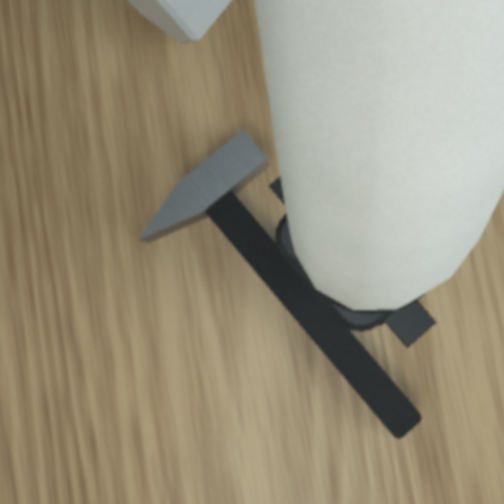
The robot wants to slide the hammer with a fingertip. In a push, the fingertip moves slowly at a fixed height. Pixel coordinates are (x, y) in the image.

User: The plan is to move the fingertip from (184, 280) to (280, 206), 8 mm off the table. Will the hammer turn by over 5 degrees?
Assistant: Yes.

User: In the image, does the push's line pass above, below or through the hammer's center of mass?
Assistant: Below it

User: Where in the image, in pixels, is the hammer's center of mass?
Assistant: (223, 199)

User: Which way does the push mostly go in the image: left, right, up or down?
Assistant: right
